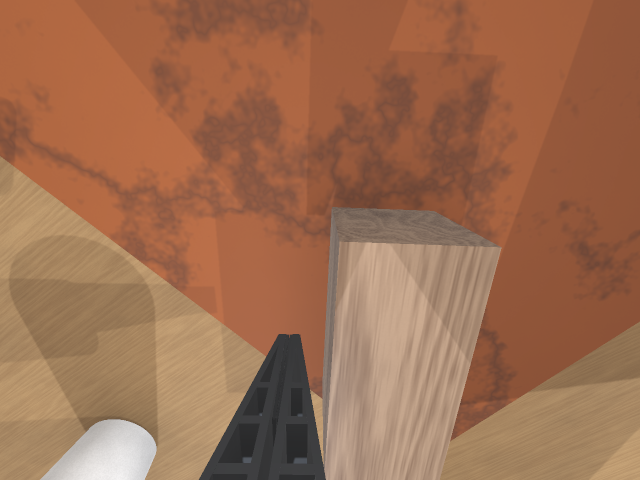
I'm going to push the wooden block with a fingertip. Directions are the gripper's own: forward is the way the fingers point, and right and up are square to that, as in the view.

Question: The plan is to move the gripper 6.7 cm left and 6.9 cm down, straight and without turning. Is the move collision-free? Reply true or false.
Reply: true

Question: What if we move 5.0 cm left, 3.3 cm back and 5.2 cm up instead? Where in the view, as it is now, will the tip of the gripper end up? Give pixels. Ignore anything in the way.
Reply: (50, 262)

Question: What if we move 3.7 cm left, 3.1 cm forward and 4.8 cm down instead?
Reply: (230, 380)

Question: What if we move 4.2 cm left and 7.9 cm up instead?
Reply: (150, 139)

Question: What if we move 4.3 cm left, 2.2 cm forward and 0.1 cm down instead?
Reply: (203, 319)

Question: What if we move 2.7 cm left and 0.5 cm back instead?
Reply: (216, 359)

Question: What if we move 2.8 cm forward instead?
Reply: (295, 311)
